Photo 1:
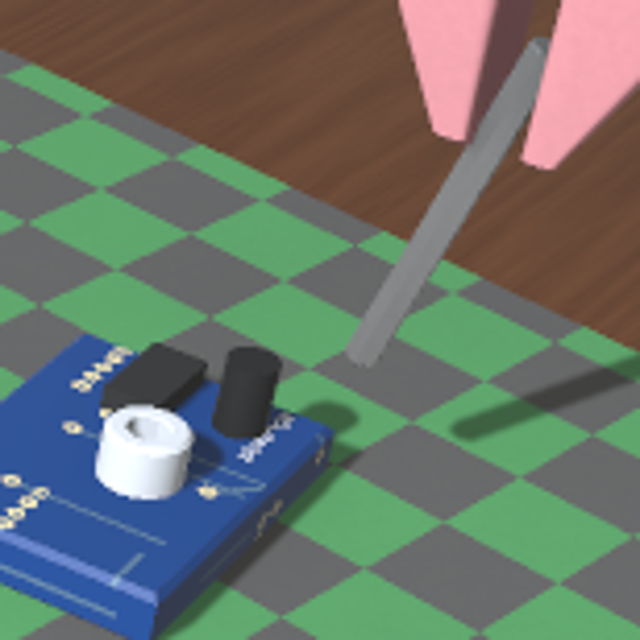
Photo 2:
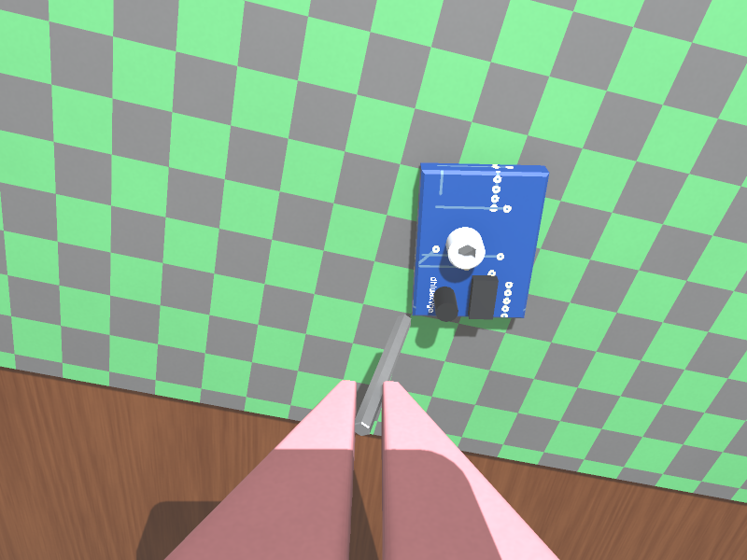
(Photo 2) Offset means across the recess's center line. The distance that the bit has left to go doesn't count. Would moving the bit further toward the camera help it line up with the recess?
Yes
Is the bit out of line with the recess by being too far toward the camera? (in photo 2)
No
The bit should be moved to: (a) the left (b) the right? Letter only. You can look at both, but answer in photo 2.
b
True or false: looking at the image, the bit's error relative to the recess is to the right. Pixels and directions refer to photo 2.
False
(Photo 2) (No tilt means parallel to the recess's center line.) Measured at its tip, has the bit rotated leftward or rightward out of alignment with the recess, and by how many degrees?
Rightward, 14.0°
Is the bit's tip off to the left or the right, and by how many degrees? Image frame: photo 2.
The right, 14.0°
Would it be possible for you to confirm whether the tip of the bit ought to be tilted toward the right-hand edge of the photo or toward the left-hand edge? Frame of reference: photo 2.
It ought to be tilted toward the left-hand edge.
